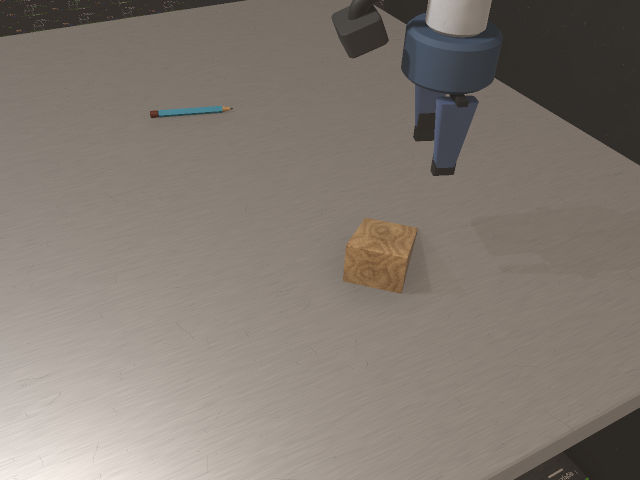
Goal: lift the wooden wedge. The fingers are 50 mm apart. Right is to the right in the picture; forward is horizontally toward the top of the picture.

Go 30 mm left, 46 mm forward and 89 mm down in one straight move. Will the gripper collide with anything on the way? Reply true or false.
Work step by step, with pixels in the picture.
Path of the gripper's tip: (432, 155) to (386, 203)
Height above the table: 123 mm to 34 mm
Nothing is in the way.
Answer: false
